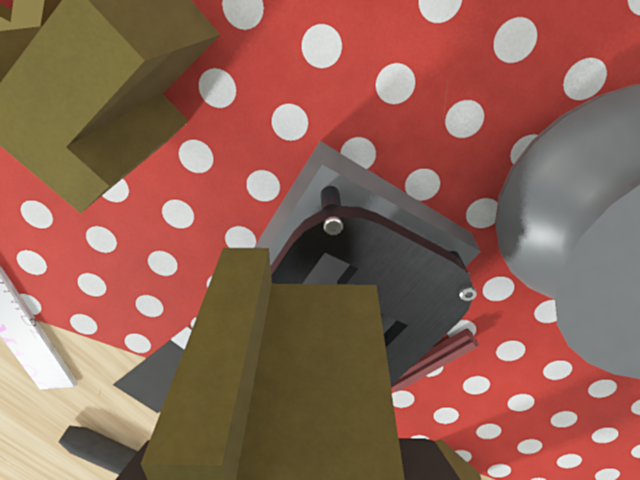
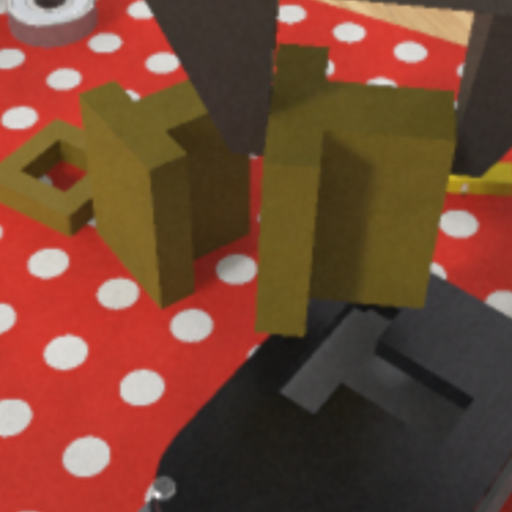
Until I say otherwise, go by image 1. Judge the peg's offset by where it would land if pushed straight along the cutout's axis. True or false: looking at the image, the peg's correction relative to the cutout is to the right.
True
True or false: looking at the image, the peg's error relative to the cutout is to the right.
False
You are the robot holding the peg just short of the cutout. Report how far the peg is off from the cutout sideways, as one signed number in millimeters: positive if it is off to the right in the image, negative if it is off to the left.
-10.2 mm
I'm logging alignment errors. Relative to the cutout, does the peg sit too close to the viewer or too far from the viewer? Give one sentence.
It sits too close to the viewer.
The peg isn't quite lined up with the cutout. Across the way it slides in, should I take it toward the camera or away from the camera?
away
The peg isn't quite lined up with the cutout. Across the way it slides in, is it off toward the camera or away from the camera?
toward
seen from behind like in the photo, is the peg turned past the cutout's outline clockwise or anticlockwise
anticlockwise
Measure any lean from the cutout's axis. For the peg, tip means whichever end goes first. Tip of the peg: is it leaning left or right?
Right.
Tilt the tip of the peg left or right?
Left
